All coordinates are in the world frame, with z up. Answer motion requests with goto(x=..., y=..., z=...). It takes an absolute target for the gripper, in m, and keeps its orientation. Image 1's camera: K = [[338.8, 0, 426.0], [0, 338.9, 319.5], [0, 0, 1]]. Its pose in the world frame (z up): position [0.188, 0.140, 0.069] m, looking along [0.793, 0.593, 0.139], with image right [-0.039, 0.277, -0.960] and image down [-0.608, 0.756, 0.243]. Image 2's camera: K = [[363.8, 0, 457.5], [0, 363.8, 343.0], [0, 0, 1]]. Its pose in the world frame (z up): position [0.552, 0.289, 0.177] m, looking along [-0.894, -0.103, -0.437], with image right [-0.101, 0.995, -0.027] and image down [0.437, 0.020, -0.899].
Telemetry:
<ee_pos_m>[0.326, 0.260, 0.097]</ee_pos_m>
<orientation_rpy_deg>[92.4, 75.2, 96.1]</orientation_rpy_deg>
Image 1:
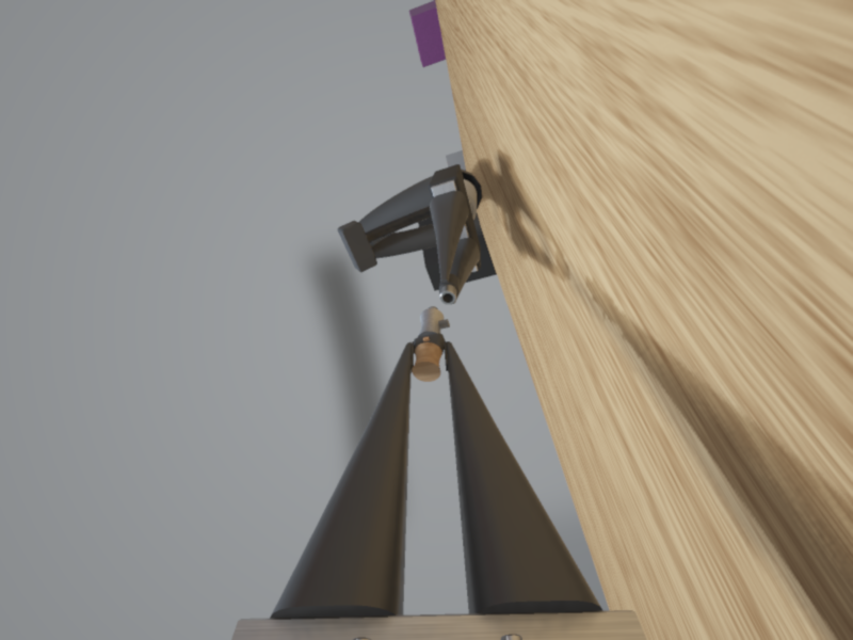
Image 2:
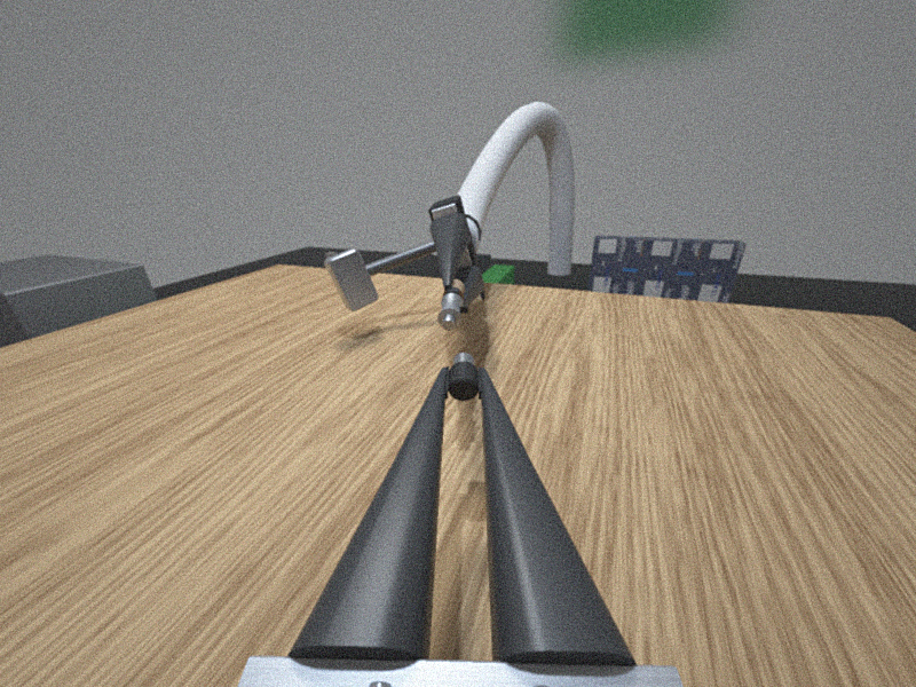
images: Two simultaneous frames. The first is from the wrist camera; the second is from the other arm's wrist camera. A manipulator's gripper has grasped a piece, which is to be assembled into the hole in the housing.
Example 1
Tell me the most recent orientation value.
[92.4, 75.2, 96.1]
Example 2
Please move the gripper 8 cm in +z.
goto(x=0.326, y=0.260, z=0.177)
